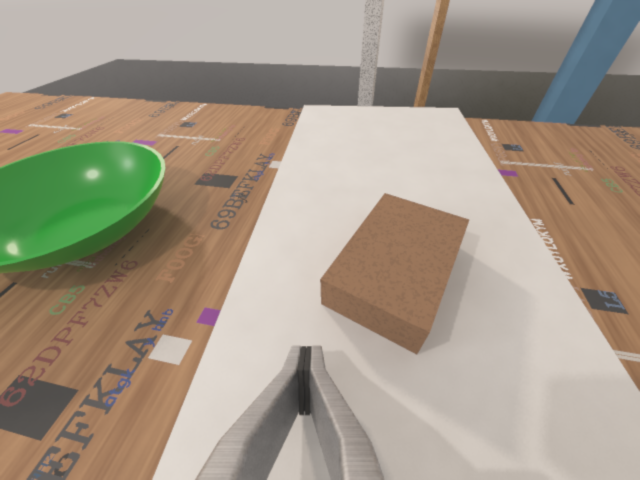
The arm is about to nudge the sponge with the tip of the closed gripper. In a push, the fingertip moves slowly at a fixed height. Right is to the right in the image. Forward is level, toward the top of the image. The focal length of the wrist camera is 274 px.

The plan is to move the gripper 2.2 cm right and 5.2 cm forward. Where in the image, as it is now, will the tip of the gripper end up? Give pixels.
(343, 282)

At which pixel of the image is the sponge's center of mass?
(398, 260)

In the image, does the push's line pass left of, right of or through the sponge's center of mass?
Left of it

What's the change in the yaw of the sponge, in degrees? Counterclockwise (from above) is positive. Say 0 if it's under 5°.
-12

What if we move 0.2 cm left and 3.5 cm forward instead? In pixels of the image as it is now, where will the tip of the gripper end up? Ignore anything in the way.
(306, 306)

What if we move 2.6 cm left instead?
(256, 366)

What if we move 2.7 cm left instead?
(254, 366)
